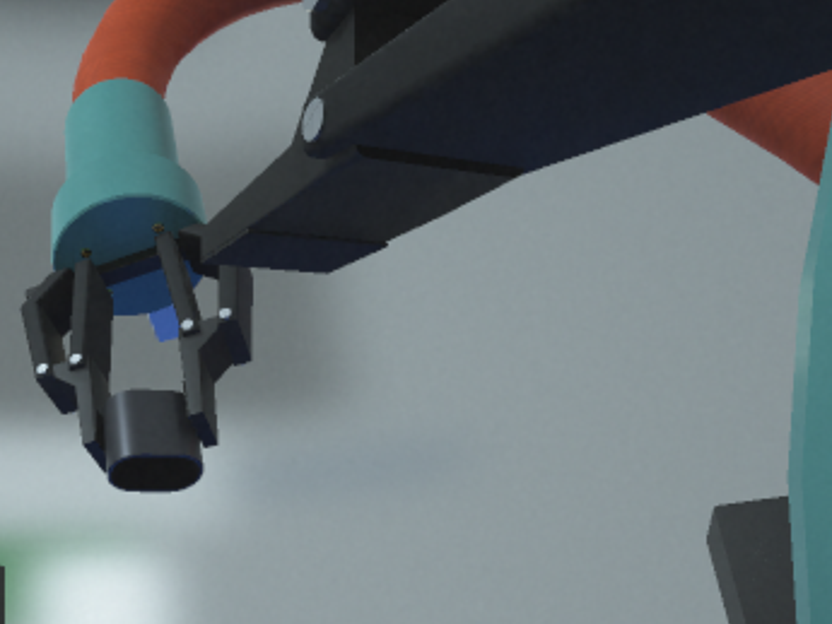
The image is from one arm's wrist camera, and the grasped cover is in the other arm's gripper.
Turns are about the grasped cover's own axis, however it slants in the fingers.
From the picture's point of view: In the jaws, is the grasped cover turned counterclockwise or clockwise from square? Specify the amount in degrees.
clockwise, 28°
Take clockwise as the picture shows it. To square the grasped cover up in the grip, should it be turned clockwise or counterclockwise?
counterclockwise
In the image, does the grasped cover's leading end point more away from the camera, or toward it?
toward
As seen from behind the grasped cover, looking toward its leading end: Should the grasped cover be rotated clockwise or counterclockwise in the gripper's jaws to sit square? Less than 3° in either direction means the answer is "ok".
clockwise
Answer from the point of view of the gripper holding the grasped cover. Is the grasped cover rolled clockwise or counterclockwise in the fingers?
counterclockwise
